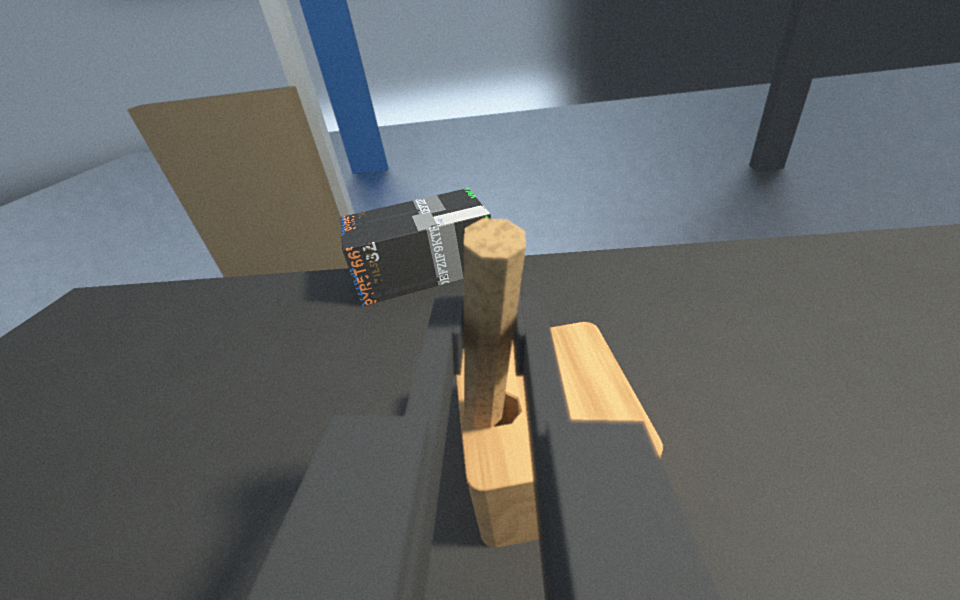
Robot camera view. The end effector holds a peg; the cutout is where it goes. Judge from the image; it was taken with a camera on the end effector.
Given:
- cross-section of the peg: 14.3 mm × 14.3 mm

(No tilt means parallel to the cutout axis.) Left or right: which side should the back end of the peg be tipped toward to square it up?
Left
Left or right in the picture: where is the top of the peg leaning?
Right
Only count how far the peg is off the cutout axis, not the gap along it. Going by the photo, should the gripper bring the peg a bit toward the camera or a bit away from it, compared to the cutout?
A bit away from the camera, 1.4 mm.
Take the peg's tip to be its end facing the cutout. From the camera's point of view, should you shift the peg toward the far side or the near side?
The far side
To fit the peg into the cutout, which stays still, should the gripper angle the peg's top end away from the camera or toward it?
Angle the top end 12 degrees away from the camera.
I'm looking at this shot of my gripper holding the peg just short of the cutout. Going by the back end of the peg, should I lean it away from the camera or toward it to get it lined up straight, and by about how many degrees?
Away from the camera, 12°
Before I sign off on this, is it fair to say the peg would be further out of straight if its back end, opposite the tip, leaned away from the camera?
No
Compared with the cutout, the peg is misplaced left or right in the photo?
Left
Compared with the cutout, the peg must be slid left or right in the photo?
Right
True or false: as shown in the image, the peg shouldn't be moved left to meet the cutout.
True
